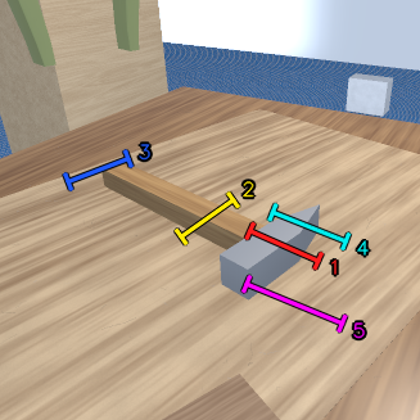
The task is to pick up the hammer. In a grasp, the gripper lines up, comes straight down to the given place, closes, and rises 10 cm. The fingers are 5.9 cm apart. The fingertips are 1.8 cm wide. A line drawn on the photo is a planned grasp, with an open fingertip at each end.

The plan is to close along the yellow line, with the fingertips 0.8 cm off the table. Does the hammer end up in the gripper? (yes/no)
yes
